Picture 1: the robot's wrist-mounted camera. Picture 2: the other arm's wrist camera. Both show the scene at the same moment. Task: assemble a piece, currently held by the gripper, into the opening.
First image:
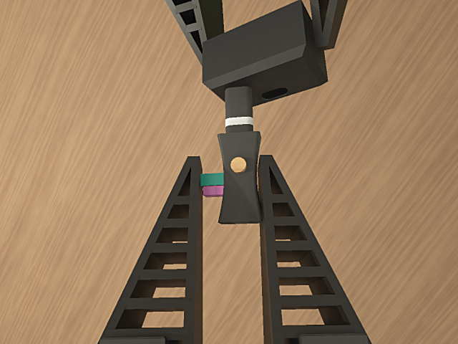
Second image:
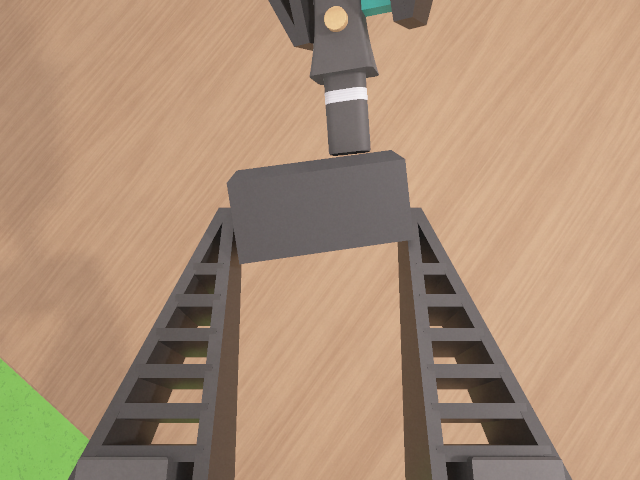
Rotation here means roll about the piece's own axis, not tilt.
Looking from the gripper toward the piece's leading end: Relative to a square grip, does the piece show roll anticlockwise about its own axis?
yes
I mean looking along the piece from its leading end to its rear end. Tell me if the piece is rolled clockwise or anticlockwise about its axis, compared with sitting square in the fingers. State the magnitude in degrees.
clockwise, 9°
